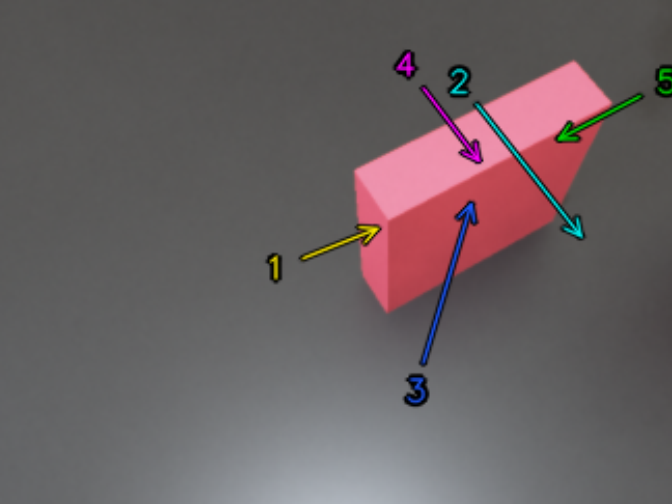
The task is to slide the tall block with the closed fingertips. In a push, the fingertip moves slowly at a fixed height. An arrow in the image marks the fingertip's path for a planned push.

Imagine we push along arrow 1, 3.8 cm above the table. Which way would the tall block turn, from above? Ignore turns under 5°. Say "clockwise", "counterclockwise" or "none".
none
